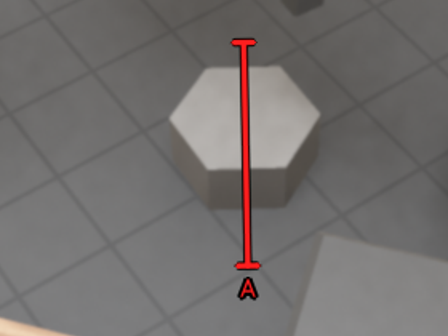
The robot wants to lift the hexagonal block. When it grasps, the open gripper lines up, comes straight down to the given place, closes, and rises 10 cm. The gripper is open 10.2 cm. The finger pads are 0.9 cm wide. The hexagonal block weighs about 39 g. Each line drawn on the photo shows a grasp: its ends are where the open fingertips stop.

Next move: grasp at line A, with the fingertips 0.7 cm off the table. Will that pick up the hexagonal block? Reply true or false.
true
